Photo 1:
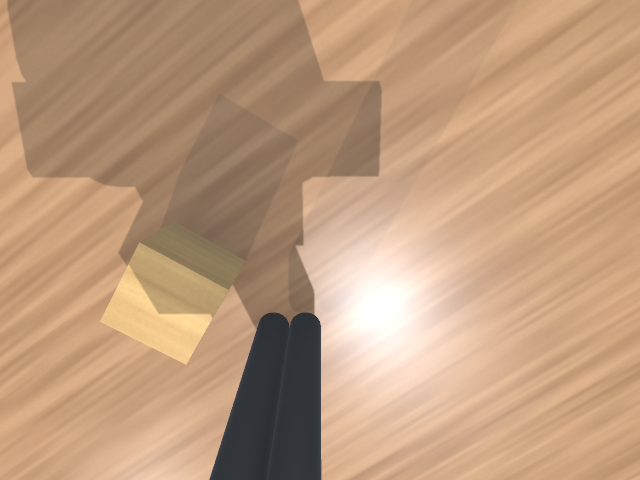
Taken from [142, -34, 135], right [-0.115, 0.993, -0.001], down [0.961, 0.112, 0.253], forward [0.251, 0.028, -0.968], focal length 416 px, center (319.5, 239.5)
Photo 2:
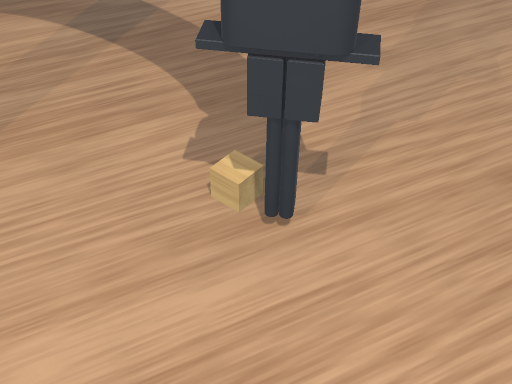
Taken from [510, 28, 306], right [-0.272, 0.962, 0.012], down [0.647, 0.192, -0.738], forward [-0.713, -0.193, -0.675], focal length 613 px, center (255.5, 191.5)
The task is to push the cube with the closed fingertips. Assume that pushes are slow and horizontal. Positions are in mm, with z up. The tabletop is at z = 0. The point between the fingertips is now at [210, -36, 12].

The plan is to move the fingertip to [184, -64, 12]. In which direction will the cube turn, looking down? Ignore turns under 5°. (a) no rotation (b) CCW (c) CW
b

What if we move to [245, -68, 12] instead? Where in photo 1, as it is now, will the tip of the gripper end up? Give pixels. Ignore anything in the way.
[189, 426]

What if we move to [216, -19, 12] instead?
[338, 367]
